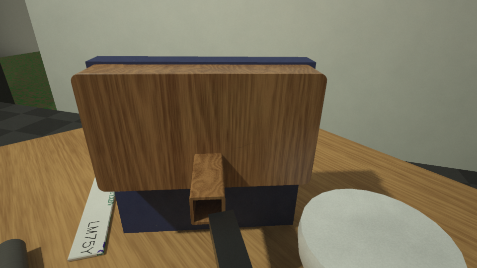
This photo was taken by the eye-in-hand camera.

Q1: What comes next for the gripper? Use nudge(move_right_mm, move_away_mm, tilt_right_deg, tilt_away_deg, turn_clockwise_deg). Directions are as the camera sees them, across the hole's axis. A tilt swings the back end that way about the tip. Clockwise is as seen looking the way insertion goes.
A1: nudge(-5.5, -3.8, -9, 0, 3)
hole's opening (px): (207,210)
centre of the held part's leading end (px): (221,221)
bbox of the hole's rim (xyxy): [192, 199, 222, 222]
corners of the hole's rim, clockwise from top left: (192,200), (221,199), (222,221), (194,222)
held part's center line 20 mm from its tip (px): (232,262)
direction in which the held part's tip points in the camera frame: [-0.24, -0.42, 0.87]
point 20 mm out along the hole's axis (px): (206,251)
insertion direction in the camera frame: [-0.09, -0.44, 0.90]
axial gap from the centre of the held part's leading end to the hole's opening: 0.002 m
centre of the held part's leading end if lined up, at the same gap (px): (207,214)
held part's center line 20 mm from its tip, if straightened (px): (223,264)
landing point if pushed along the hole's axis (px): (221,217)
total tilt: 9°
